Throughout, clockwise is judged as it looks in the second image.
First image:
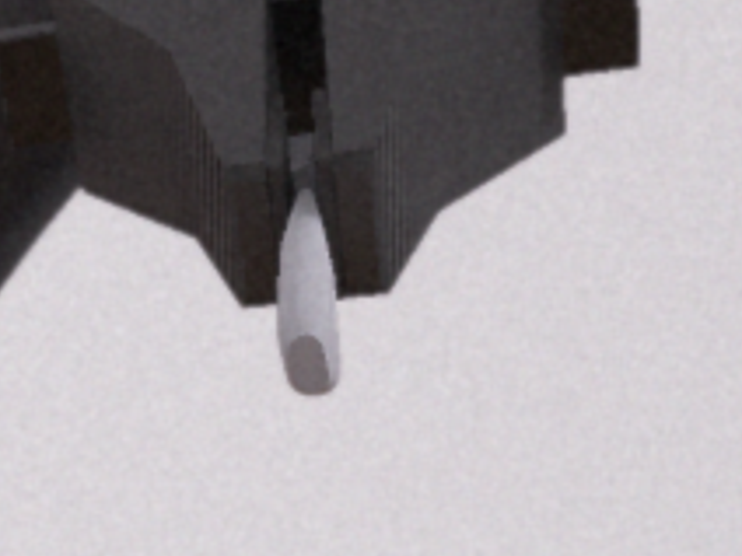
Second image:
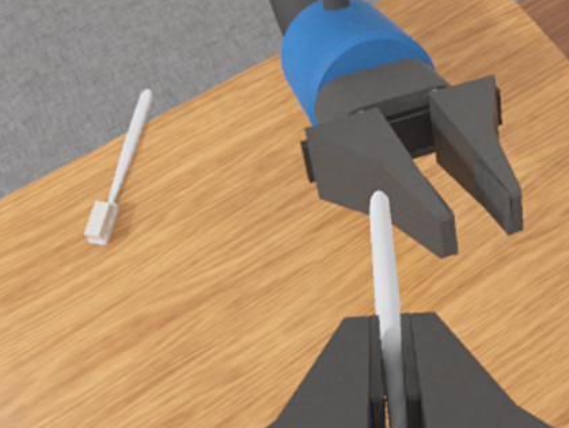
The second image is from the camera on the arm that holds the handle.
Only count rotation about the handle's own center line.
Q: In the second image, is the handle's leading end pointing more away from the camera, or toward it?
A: Away
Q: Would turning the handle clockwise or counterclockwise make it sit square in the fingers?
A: Counterclockwise
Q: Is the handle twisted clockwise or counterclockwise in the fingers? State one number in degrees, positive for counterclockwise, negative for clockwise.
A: -6.5
